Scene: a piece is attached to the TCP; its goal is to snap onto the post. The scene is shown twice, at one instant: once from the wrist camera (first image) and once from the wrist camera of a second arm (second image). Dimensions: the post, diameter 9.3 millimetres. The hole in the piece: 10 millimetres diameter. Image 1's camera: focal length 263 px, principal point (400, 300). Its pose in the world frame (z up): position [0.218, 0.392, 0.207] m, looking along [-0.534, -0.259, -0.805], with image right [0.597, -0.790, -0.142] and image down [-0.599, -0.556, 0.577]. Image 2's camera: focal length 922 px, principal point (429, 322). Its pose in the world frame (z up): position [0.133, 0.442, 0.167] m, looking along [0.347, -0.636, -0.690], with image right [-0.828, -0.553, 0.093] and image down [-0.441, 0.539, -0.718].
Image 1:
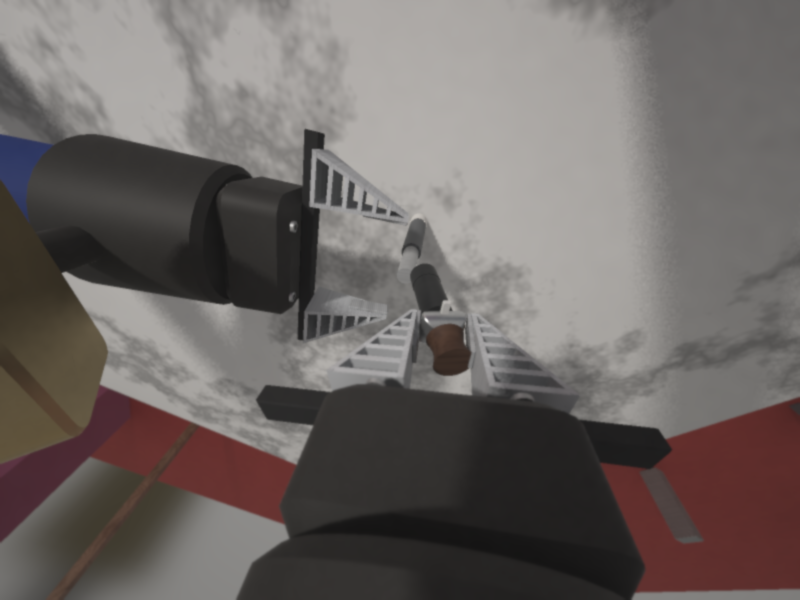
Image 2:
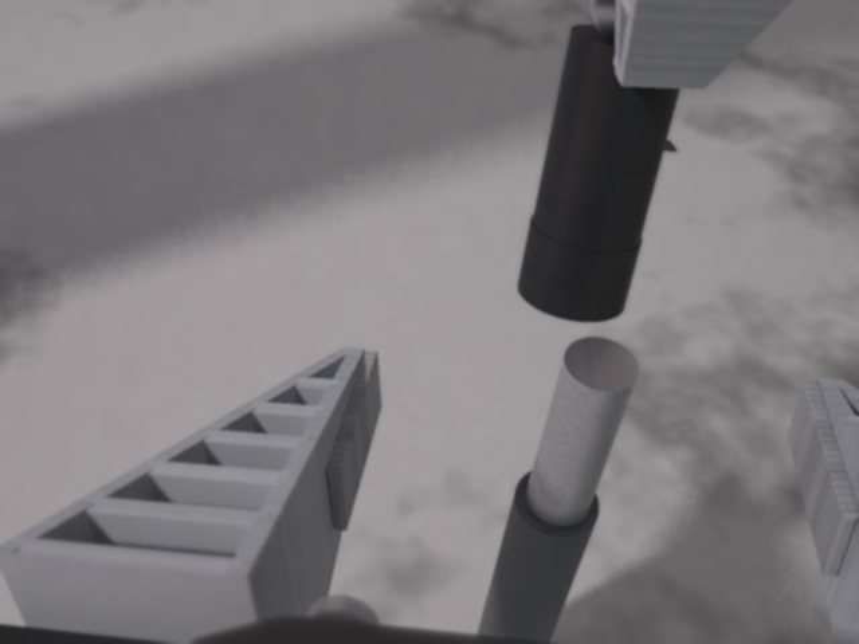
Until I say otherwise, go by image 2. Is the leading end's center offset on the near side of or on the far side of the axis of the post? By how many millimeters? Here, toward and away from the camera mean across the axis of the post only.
7.8 mm to the far side
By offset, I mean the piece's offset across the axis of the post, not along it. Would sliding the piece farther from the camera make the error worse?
Yes
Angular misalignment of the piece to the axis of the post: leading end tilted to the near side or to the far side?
near side
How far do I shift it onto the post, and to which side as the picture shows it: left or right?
6.0 mm to the right
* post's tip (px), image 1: (405, 276)
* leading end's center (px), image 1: (423, 274)
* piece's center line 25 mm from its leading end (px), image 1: (434, 306)
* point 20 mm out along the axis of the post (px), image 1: (400, 297)
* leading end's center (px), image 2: (570, 297)
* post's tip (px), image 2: (601, 363)
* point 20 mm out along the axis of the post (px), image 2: (642, 236)
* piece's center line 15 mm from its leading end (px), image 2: (595, 187)
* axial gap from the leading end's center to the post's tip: 2.2 mm
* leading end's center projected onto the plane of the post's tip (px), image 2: (566, 309)
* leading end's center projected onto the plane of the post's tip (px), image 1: (423, 272)
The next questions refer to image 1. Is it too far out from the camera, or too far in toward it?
Too far in toward the camera, 4.0 mm.
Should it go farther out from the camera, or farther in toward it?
Farther out from the camera, 4.0 mm.
